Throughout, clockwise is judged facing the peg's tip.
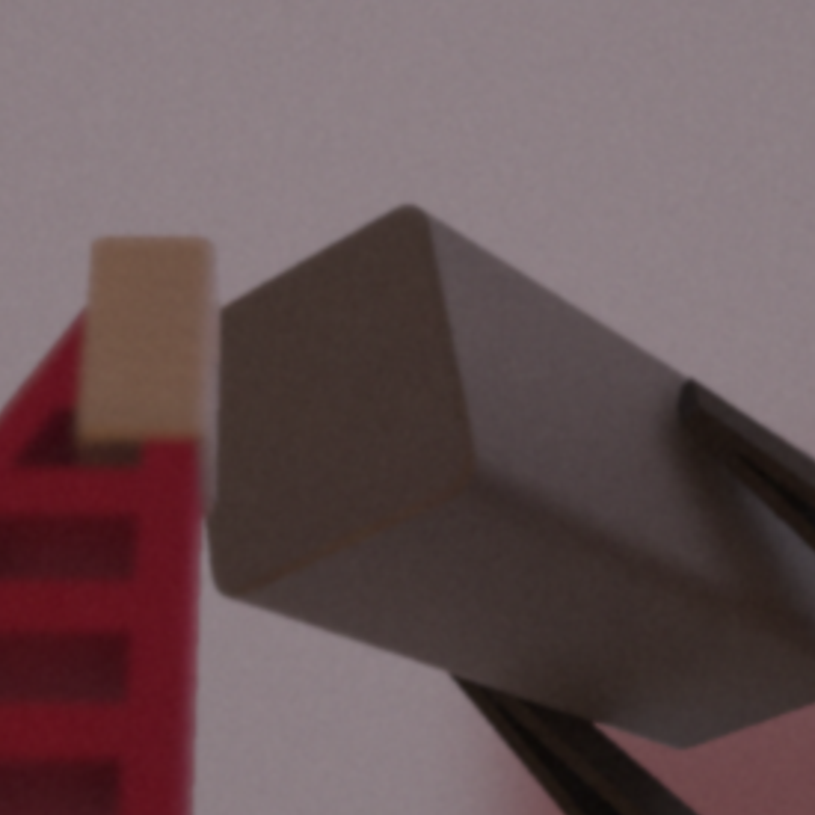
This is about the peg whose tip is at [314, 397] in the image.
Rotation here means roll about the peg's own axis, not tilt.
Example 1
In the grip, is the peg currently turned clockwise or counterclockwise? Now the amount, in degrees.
20° clockwise
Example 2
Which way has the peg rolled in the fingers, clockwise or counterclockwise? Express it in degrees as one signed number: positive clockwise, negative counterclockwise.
20
